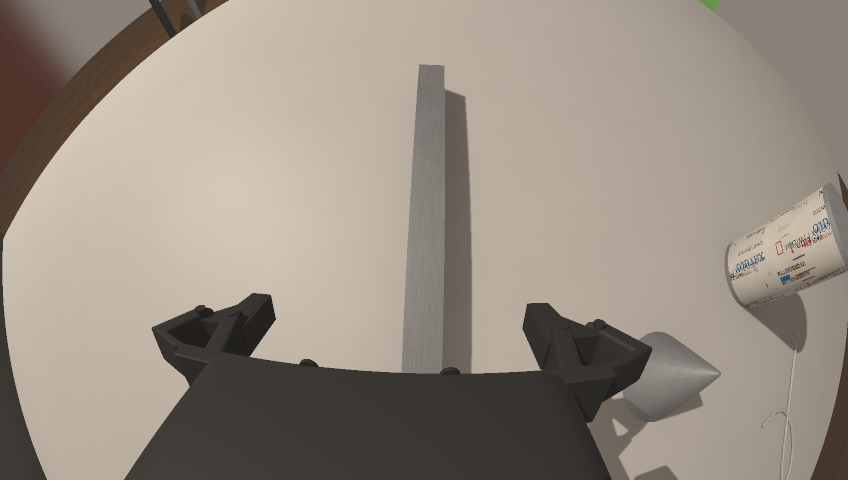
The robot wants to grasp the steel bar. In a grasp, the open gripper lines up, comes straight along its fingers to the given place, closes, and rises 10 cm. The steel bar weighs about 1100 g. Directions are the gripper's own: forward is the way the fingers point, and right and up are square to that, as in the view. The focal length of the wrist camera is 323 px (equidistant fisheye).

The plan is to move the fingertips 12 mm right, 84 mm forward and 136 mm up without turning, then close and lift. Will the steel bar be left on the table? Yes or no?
Yes

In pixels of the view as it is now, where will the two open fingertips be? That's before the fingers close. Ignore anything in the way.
(345, 22) and (517, 27)

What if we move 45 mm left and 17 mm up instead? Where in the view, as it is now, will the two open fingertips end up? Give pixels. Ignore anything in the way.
(184, 263) and (411, 275)

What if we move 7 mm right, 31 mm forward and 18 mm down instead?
(315, 307) and (515, 313)
